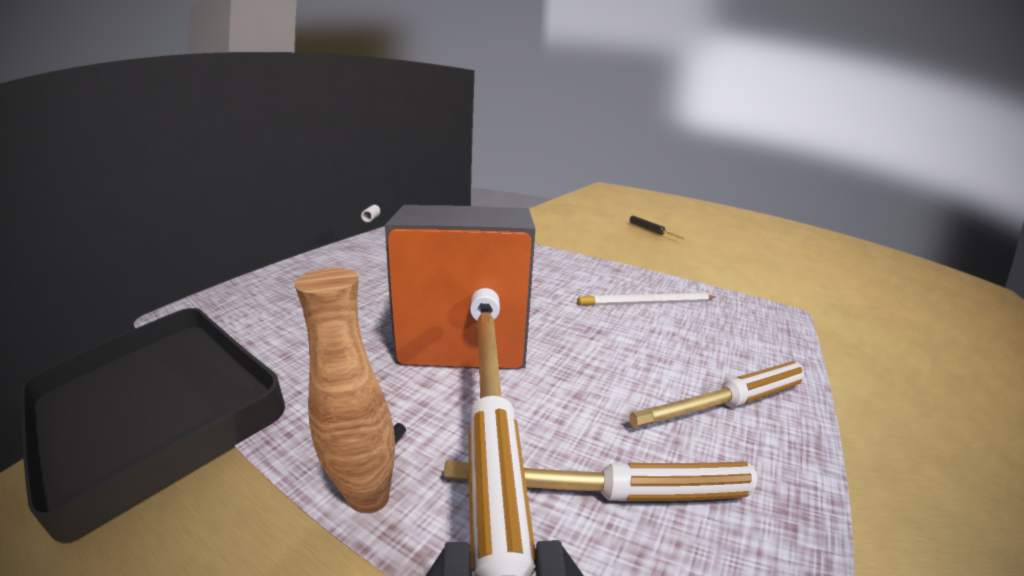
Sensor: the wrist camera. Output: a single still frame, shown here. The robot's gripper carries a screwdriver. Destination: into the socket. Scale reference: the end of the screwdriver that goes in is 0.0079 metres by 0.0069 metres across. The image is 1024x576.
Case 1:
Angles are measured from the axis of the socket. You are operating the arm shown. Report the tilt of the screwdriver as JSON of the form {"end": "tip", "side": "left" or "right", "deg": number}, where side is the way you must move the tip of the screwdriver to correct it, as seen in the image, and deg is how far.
{"end": "tip", "side": "right", "deg": 3}
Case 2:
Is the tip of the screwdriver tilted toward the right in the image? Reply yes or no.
no
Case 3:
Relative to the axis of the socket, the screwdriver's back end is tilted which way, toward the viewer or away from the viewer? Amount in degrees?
away, 3 degrees
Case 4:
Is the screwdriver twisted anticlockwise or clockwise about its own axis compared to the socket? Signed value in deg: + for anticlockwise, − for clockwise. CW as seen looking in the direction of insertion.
3
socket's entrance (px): [484, 310]
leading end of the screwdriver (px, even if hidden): [485, 318]
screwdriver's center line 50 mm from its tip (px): [489, 383]
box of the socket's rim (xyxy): [476, 303, 492, 316]
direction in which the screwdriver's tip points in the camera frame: [-0.07, -0.46, 0.88]
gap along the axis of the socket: 10.2 mm
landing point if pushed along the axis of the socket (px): [485, 309]
